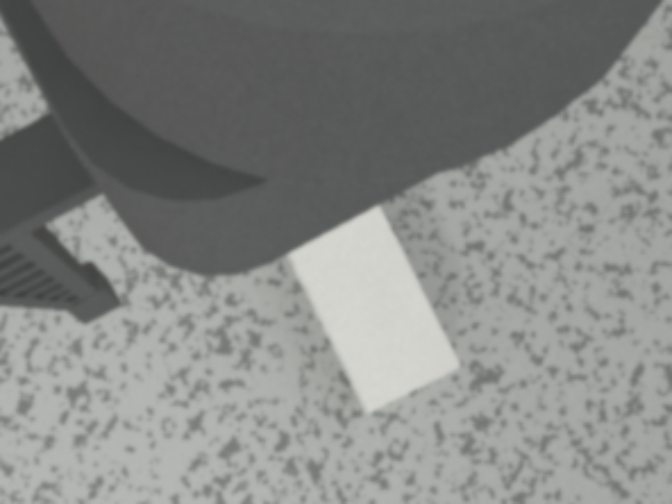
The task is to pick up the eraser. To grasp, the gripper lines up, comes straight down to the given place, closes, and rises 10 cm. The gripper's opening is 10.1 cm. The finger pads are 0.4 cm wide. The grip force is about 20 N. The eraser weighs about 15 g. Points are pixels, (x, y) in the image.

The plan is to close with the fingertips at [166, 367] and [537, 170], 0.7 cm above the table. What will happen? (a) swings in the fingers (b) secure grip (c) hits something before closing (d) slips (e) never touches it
b
